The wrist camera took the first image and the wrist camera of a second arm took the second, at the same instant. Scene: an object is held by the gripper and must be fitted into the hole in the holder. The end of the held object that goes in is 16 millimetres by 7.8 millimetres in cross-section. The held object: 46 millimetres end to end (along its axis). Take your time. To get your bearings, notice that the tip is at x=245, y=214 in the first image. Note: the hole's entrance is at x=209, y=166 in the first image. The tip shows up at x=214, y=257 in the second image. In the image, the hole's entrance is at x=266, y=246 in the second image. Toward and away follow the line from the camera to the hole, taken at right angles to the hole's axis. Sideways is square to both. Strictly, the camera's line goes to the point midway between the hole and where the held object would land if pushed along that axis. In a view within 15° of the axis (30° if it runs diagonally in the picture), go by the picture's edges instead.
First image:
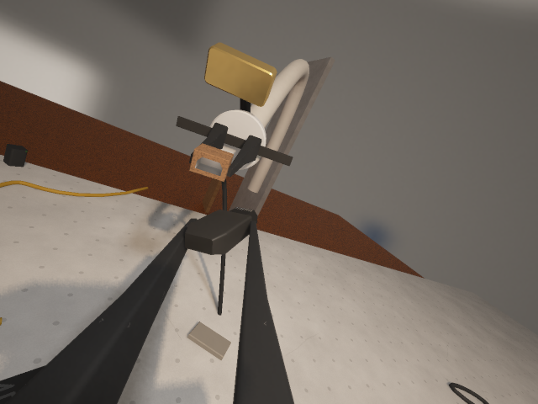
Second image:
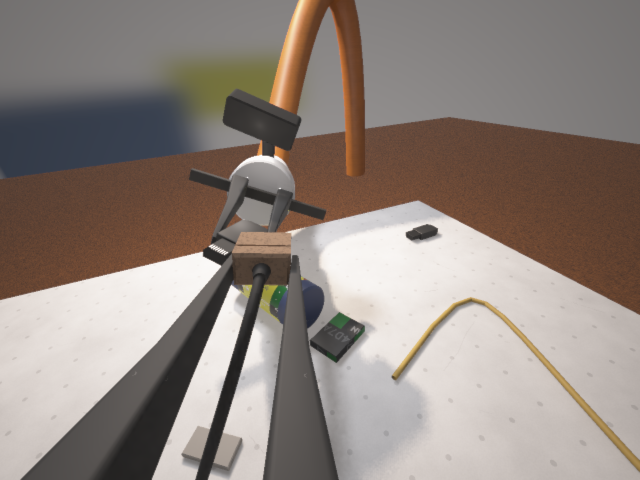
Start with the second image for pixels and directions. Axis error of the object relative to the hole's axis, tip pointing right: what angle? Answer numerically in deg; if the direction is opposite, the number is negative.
-21

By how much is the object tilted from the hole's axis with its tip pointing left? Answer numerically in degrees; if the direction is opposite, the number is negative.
21

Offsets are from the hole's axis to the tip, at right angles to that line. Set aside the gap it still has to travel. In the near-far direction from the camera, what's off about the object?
It's too far from the camera.

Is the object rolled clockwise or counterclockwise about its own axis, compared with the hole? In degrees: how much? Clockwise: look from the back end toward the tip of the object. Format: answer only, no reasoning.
counterclockwise, 16°

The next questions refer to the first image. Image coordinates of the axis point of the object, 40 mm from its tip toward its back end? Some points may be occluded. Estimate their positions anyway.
x=207, y=238

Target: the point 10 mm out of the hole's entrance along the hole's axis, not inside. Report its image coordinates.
x=206, y=170

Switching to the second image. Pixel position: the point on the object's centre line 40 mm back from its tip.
x=253, y=232

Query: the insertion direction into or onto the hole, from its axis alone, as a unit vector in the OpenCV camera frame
[0.08, 0.39, -0.92]

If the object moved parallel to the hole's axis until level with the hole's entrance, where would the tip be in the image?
x=204, y=274

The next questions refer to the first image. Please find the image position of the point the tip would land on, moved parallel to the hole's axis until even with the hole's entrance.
x=247, y=202
